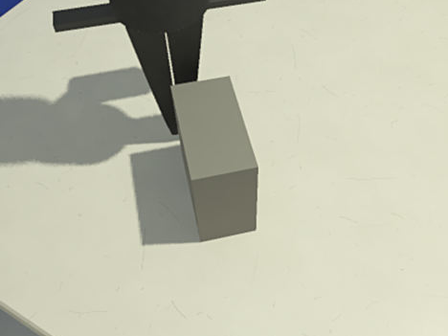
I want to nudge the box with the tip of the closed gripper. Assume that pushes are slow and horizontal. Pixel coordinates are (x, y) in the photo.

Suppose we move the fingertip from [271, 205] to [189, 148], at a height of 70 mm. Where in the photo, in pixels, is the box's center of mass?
[214, 160]

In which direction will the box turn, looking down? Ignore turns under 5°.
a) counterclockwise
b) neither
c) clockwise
c
